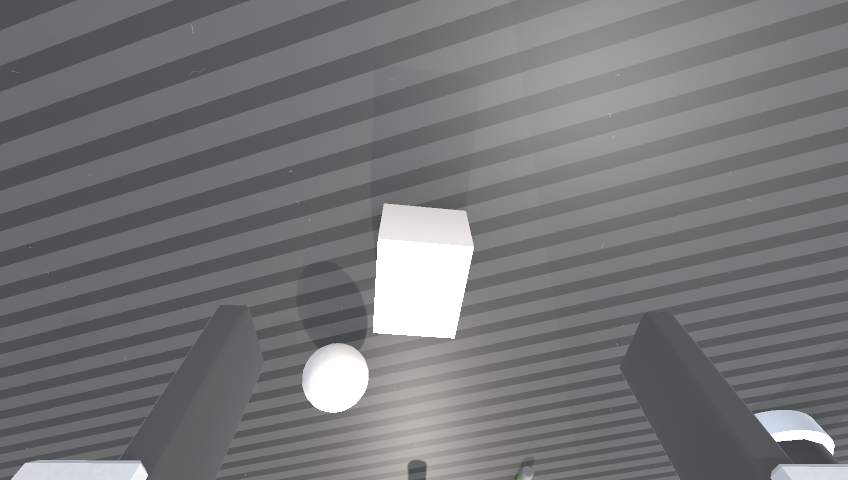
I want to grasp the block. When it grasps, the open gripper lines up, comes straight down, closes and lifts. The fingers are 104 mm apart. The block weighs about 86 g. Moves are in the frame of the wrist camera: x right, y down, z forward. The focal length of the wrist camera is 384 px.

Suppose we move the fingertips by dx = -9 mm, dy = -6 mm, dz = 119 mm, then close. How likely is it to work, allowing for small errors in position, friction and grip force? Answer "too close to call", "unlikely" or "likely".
likely

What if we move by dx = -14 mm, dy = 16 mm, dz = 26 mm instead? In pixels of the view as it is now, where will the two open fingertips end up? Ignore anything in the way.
(252, 361) and (549, 365)

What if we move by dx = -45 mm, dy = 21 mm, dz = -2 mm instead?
(92, 410) and (470, 414)
